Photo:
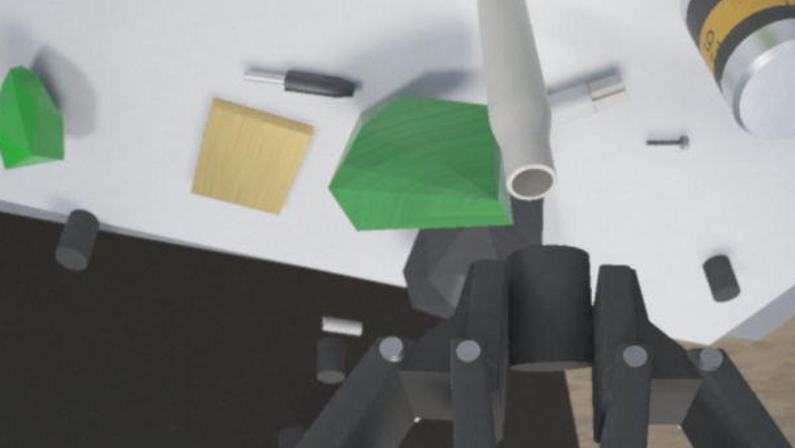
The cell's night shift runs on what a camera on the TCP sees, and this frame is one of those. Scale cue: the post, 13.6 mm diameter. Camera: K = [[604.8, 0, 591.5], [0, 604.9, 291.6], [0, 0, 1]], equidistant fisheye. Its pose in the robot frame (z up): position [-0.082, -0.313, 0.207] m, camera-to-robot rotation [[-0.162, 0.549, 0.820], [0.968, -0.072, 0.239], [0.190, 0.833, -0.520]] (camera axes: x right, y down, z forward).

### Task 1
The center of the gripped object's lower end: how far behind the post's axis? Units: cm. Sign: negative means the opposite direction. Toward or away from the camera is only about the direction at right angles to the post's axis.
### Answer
-0.36

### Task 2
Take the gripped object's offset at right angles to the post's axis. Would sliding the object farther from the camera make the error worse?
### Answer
No

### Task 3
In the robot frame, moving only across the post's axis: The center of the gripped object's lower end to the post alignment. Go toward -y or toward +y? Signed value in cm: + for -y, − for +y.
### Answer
-0.01

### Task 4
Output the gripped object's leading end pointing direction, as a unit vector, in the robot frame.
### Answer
[-0.34, 0.08, -0.94]

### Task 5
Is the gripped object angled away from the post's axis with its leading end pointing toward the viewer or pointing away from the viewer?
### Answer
Toward

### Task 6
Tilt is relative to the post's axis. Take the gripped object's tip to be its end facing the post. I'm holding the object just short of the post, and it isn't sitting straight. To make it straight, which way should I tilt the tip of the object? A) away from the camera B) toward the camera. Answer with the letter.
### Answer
A

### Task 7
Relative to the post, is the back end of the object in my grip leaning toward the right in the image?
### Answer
No

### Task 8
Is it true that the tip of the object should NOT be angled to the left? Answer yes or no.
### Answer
no

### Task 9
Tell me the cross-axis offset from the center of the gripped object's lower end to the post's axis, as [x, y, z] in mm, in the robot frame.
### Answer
[3.7, 0.1, 0.0]

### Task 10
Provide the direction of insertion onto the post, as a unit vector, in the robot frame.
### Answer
[0.00, 0.00, -1.00]

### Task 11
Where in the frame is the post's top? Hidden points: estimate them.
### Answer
(532, 183)

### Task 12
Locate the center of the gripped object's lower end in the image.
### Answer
(548, 256)

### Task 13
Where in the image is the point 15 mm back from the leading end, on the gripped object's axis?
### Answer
(550, 320)

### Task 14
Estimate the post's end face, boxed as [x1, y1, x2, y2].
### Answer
[506, 164, 557, 200]

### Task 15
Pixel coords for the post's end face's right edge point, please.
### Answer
(557, 178)

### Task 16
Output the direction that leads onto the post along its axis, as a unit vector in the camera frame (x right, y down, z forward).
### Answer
[-0.19, -0.83, 0.52]

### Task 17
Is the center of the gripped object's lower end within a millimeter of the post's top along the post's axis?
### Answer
No

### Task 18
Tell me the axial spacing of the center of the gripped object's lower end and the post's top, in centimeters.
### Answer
2.70 cm

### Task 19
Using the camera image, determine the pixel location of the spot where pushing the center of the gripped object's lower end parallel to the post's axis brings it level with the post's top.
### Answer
(533, 173)

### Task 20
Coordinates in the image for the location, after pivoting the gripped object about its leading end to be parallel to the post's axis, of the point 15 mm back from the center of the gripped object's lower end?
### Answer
(558, 311)

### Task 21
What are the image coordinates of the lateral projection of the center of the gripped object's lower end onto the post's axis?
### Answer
(547, 265)

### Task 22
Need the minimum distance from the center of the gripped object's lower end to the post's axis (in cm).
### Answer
0.37 cm
